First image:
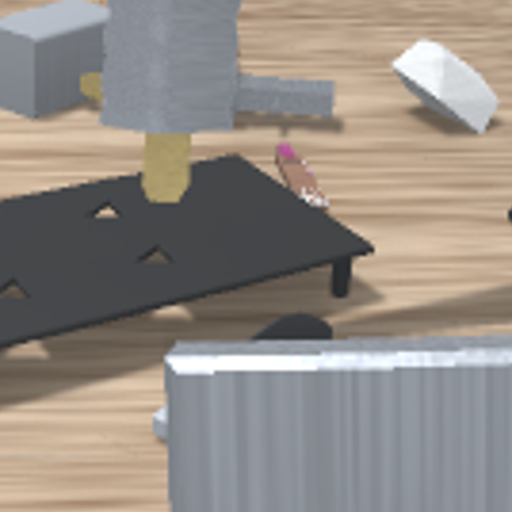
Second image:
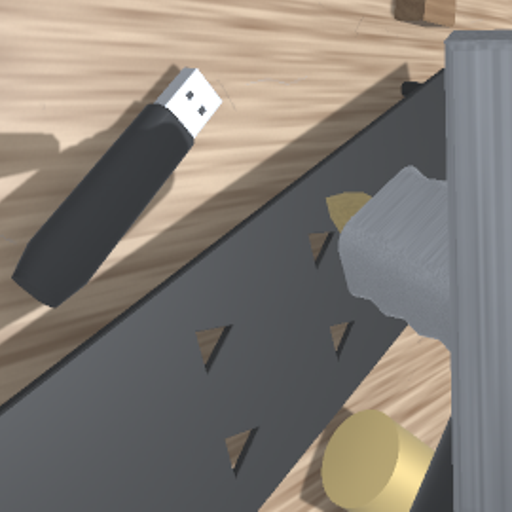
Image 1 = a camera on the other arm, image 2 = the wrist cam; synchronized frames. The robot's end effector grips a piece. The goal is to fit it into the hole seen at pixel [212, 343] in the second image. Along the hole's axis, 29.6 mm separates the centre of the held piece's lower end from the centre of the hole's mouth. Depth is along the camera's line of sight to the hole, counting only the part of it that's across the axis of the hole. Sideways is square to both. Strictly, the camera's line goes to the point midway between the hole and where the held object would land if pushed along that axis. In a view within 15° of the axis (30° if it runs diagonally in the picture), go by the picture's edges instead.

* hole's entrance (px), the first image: (156, 255)
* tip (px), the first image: (161, 200)
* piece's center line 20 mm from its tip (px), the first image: (167, 100)
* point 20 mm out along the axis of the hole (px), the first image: (158, 178)
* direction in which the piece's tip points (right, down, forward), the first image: [-0.07, 0.98, 0.17]
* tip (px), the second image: (333, 202)
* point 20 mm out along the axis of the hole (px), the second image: (281, 359)
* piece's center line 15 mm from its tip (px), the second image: (385, 229)
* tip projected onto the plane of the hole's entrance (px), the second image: (232, 190)
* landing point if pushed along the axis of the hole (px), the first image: (159, 326)
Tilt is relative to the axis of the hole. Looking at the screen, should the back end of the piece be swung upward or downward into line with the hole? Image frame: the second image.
upward
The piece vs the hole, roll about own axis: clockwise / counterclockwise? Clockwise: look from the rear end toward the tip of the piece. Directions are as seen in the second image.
counterclockwise
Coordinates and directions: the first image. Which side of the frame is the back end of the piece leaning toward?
Right
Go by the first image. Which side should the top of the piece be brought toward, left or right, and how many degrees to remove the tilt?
Left, 2°
